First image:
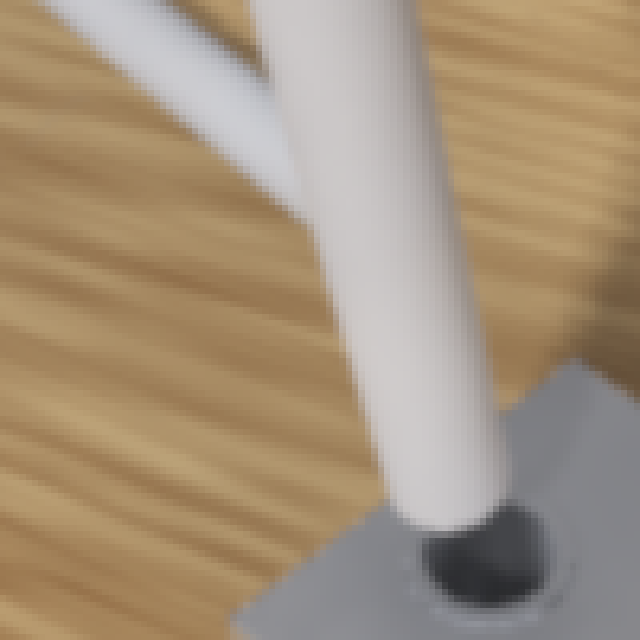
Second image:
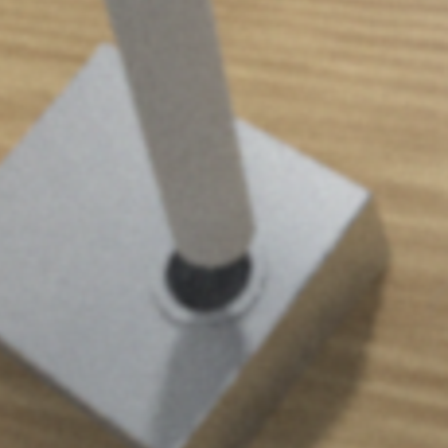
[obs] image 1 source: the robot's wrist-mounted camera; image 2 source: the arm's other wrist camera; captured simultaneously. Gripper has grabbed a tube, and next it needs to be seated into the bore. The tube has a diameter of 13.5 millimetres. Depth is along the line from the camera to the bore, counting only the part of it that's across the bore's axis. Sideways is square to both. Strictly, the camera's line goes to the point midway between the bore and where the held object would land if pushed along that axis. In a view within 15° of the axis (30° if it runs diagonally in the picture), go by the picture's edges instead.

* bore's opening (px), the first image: [489, 552]
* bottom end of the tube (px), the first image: [449, 477]
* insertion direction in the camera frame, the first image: [-0.01, 0.75, 0.66]
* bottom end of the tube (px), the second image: [213, 229]
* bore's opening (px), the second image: [207, 271]
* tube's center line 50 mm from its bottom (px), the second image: [162, 21]
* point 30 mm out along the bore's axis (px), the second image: [158, 189]
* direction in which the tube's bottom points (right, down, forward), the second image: [0.11, 0.68, 0.73]
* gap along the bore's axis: 14 mm
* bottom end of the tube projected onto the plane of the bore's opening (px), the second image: [233, 265]
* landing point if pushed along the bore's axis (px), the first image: [450, 553]
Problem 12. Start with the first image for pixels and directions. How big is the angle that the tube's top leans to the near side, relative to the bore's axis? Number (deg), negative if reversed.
+6
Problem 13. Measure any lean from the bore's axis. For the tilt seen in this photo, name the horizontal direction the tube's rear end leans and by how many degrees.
Left, 7°
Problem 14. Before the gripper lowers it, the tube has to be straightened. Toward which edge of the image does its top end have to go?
Right
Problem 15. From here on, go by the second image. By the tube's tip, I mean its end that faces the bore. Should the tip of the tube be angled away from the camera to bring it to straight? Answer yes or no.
yes
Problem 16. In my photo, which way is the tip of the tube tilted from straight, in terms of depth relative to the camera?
Toward the camera
